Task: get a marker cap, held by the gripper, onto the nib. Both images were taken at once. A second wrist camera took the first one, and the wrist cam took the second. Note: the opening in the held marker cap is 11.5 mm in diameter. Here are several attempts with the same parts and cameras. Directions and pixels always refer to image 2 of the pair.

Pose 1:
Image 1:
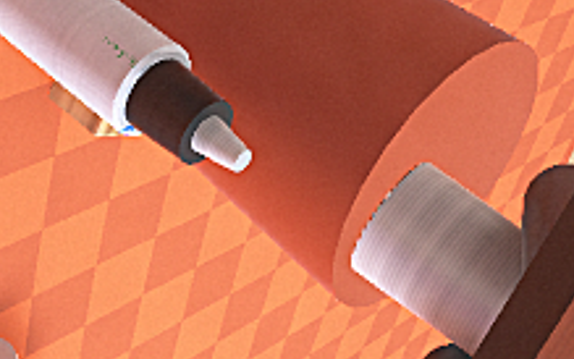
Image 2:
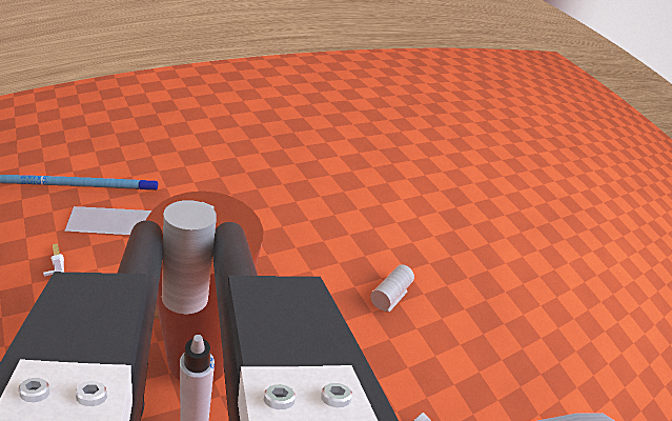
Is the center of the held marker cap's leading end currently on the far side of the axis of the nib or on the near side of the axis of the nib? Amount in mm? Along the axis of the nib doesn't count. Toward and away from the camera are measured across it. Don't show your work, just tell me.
2.7 mm to the far side
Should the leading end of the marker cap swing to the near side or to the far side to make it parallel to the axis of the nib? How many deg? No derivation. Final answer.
8.3° to the far side

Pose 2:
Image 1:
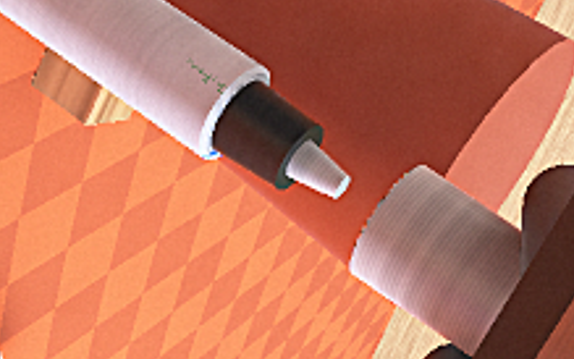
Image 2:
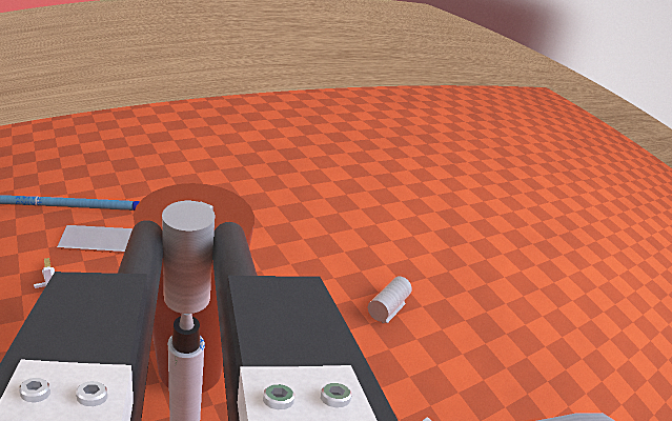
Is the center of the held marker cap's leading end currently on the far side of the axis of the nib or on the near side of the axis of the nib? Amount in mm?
0.0 mm
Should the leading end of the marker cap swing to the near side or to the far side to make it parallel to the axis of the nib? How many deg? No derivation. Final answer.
0.0°

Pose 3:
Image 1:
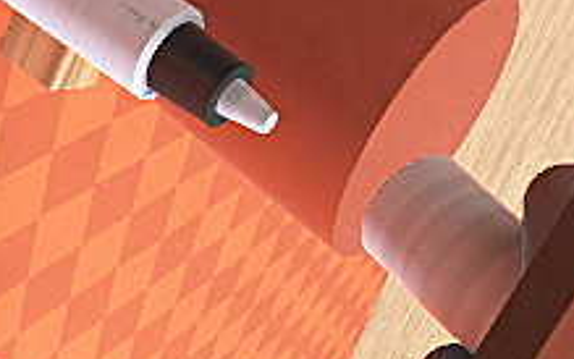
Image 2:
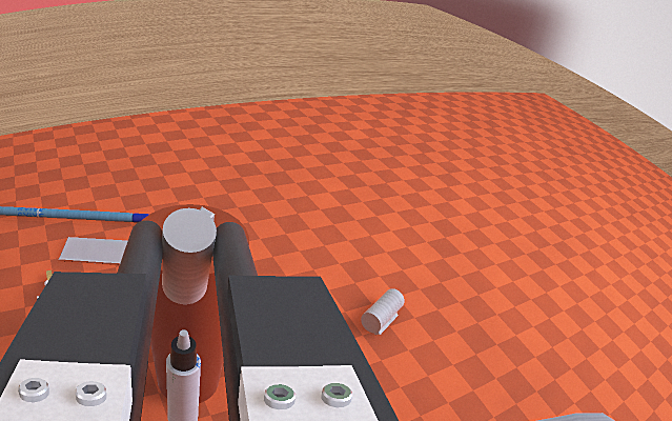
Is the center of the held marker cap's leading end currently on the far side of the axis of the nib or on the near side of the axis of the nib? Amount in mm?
4.8 mm to the far side
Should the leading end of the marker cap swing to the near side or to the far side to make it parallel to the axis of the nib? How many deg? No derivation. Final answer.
19.0° to the near side
